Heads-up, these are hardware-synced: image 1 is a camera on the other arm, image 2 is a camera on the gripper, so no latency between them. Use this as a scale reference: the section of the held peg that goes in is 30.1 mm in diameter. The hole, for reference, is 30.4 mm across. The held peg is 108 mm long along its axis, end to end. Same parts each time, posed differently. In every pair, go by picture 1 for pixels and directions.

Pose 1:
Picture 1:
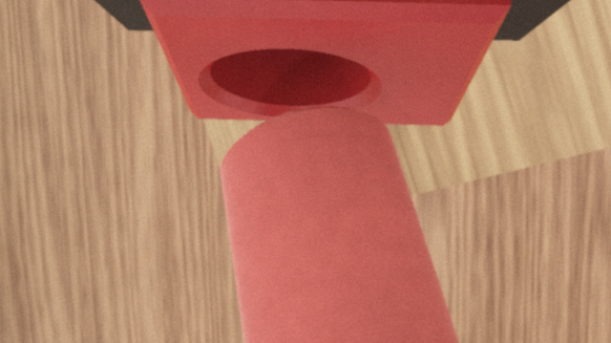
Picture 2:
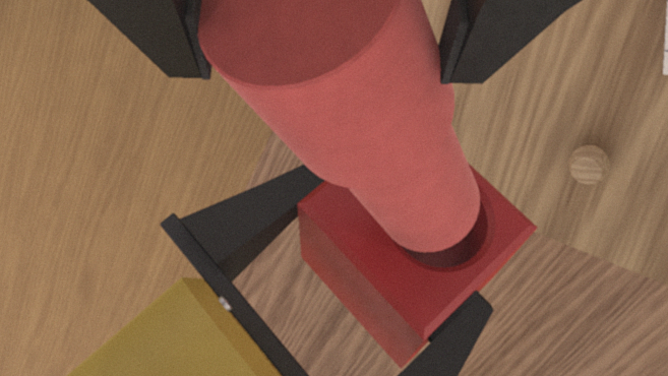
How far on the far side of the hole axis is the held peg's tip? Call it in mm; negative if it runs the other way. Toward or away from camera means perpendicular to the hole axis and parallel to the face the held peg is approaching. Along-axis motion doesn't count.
-4.6
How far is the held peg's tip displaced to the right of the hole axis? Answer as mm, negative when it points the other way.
3.4
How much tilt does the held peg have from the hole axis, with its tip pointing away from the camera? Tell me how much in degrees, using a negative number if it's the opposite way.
15.3
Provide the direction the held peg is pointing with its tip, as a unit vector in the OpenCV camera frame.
[-0.20, -0.76, 0.62]
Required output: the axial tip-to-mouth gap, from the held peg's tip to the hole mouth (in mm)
14.1 mm

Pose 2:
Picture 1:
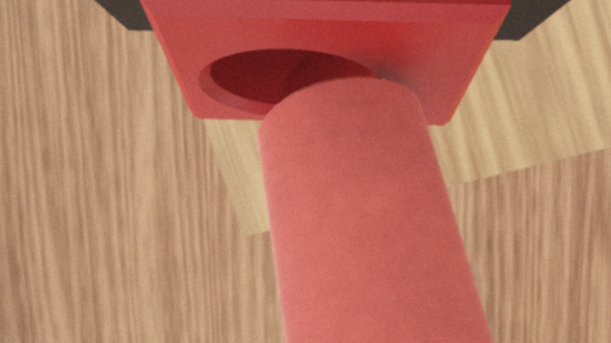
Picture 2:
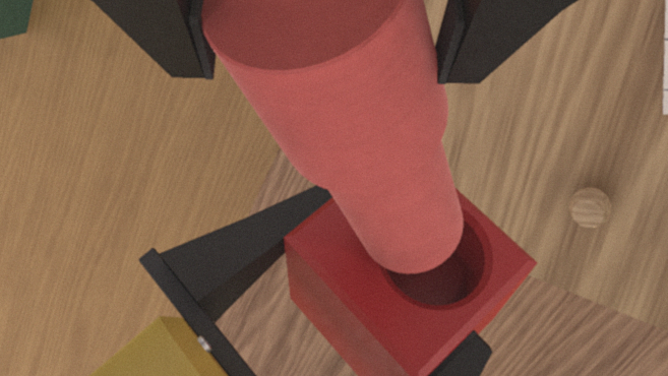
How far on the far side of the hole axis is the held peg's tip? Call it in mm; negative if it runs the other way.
-1.7
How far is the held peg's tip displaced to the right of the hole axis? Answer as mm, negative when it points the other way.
9.2
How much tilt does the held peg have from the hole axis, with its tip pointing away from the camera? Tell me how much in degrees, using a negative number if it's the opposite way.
12.1
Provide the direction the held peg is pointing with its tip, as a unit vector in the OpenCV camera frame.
[-0.16, -0.80, 0.58]
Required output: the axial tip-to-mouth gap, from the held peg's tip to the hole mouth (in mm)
6.8 mm
